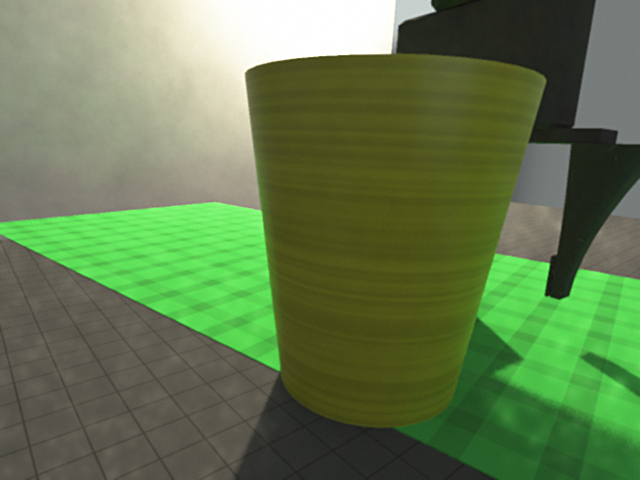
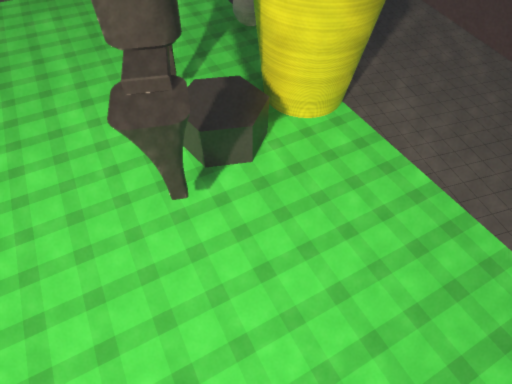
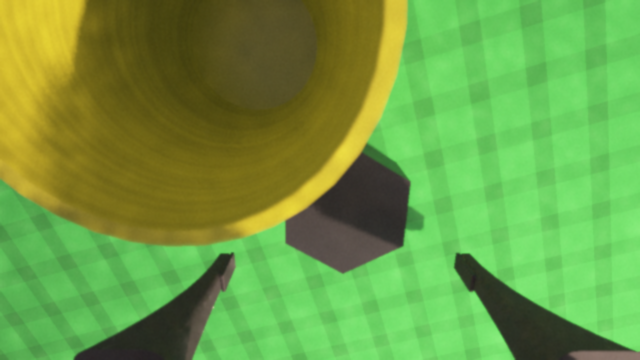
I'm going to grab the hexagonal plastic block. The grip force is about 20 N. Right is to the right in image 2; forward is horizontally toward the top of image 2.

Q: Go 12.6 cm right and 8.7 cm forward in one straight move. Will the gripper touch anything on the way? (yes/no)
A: yes
